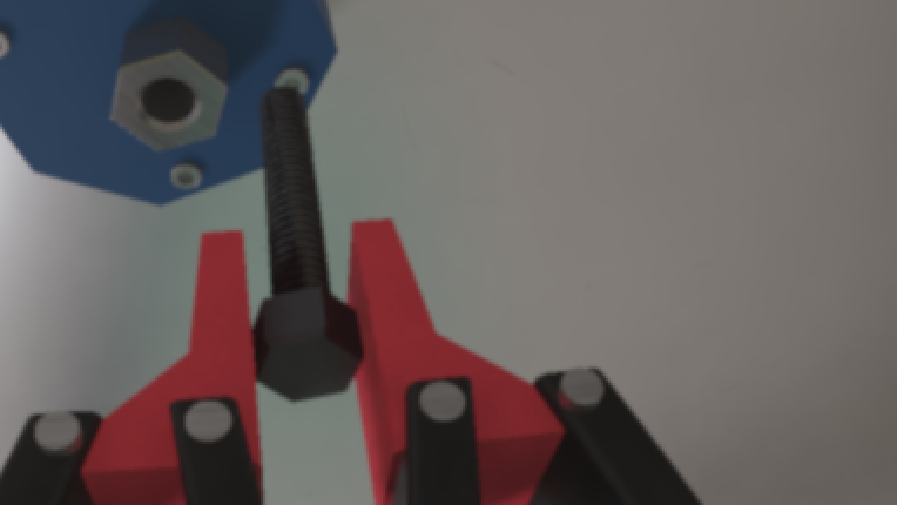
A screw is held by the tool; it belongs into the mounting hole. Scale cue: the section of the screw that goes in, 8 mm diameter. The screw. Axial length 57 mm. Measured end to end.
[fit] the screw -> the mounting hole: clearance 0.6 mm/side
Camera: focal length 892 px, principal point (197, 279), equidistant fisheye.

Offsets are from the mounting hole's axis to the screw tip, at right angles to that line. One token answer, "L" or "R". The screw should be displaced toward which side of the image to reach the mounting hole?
L
